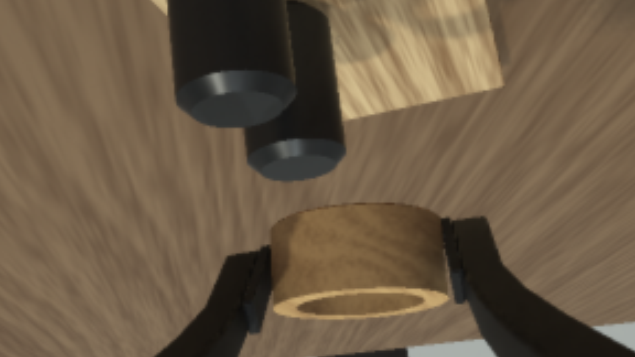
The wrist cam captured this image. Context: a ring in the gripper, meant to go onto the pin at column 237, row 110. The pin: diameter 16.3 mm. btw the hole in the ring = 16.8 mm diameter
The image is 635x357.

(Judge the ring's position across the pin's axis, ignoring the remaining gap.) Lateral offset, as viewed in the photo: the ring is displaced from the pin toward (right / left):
Right

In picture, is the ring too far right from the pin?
Yes

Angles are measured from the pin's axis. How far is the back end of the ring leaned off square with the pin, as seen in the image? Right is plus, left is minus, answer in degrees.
-4°

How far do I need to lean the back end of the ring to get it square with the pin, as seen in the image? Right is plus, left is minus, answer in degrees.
4°

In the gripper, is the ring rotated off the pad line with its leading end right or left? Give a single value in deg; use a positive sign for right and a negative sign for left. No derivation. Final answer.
4

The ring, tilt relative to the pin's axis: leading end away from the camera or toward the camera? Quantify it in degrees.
1° toward

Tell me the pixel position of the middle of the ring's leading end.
(355,225)

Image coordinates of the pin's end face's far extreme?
(242,127)

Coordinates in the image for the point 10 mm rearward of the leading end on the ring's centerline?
(360,300)

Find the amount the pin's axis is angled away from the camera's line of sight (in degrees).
67

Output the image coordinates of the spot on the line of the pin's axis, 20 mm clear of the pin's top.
(252,254)

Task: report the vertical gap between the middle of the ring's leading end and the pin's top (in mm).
17.2

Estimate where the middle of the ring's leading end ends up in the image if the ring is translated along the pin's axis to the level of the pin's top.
(340,106)

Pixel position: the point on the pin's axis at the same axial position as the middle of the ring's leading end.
(250,233)
